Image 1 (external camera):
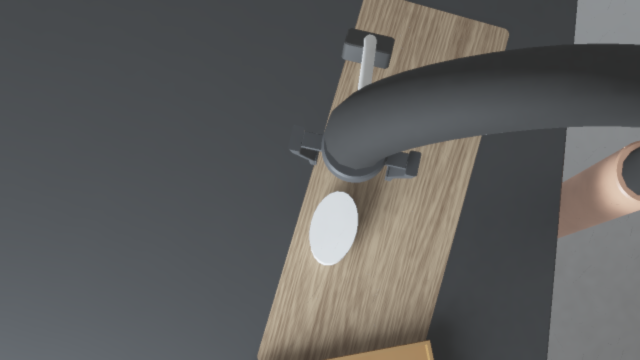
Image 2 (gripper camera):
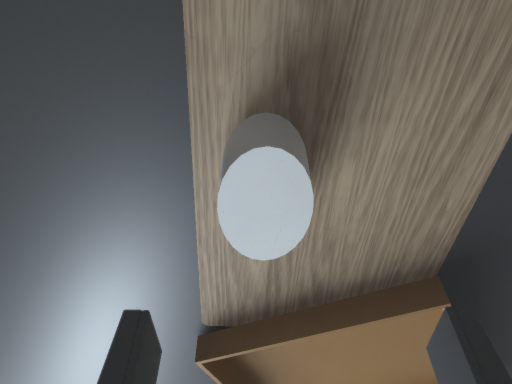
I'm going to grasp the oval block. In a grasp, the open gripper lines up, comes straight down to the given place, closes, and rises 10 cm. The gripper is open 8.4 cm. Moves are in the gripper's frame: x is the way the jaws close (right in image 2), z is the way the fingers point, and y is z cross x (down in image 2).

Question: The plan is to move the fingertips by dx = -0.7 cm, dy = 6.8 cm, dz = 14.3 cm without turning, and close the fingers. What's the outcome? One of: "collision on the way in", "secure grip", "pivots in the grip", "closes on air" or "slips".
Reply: secure grip

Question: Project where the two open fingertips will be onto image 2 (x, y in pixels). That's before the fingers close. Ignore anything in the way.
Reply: (202, 194) and (326, 192)

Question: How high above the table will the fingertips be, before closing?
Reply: 2.1 cm
